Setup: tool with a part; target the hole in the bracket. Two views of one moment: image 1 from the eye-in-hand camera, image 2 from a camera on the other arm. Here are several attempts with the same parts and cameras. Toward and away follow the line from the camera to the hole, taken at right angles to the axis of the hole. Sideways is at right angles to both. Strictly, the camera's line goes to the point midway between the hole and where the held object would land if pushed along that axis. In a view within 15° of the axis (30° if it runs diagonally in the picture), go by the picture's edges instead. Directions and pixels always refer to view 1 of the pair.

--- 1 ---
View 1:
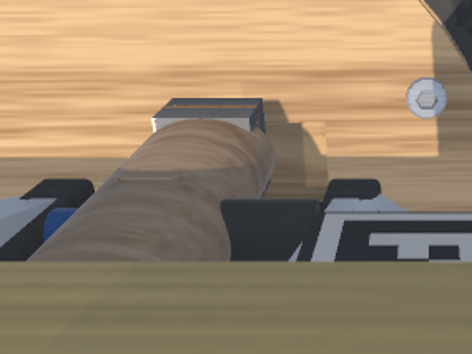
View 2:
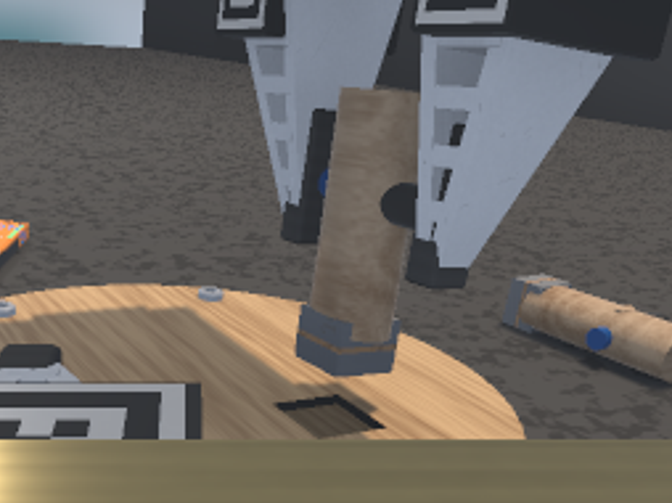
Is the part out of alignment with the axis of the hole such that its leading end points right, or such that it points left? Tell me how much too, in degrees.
Right, 4°
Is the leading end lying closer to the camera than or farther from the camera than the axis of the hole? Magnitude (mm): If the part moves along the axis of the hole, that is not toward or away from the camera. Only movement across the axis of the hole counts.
Closer, 4 mm
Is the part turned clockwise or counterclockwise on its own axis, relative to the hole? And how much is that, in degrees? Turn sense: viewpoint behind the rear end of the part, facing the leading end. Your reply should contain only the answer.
Counterclockwise, 1°
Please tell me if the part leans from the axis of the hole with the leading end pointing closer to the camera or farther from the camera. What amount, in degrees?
Farther, 1°

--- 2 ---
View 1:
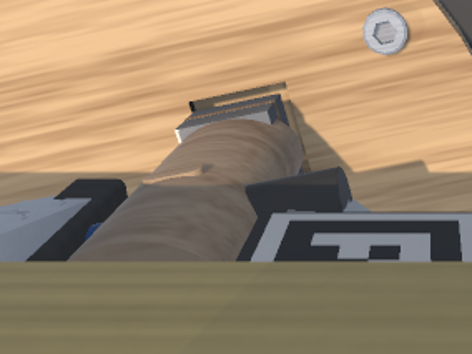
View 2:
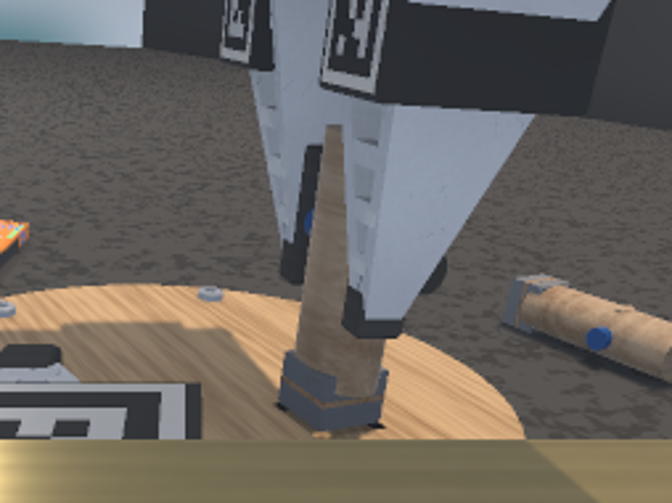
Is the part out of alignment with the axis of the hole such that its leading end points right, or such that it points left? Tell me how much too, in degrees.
0°
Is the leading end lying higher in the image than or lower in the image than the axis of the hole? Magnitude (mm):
0 mm
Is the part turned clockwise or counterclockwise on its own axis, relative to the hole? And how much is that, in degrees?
0°
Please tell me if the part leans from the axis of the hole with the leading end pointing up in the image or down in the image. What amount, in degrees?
0°

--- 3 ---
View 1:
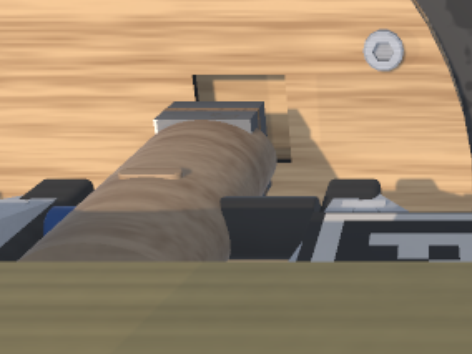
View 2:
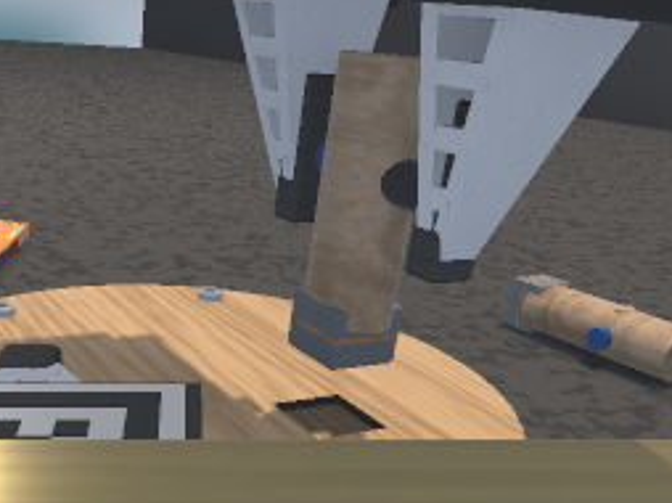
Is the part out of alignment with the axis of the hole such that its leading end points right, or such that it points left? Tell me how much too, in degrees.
0°
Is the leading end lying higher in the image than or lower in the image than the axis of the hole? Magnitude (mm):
0 mm
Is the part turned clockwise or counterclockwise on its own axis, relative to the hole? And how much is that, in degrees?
0°
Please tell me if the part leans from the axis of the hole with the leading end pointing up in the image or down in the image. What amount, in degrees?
0°
